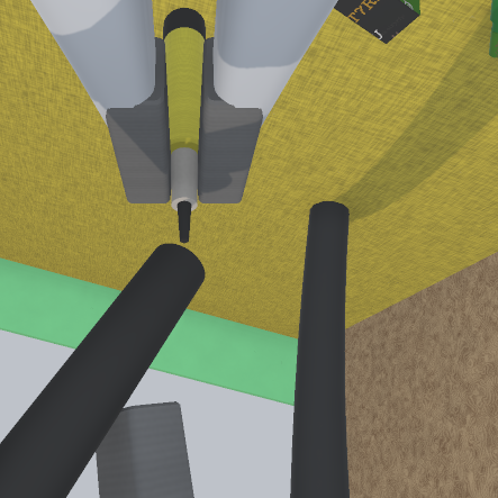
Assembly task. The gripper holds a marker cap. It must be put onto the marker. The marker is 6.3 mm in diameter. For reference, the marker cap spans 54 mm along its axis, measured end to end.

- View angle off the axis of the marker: 60°
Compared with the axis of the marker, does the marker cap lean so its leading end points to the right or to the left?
Right
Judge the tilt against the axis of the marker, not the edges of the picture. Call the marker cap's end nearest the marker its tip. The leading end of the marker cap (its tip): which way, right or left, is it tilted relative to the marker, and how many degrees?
Right, 26°
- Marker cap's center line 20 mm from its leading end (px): [125, 340]
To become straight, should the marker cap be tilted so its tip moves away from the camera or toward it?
It should be tilted so its tip moves toward the camera.
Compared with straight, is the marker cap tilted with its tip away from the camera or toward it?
It's tilted with its tip away from the camera.
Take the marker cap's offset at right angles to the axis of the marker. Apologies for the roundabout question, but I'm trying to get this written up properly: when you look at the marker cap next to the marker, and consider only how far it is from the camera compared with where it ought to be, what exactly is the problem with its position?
It's too close to the camera
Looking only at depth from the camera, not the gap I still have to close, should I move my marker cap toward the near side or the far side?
Toward the far side.
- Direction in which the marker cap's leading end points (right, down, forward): [0.43, -0.60, 0.67]
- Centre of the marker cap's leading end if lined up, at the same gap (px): [184, 273]
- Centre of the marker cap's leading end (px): [179, 265]
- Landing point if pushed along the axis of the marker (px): [179, 231]
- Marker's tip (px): [184, 240]
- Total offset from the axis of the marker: 4 mm
